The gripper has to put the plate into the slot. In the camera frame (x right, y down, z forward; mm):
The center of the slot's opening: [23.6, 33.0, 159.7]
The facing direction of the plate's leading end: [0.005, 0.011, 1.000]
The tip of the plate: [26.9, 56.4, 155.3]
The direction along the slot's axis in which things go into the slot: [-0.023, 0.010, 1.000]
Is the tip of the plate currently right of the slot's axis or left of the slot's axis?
Right
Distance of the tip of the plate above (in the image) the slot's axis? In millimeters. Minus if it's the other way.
-23
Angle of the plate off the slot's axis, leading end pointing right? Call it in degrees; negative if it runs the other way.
2
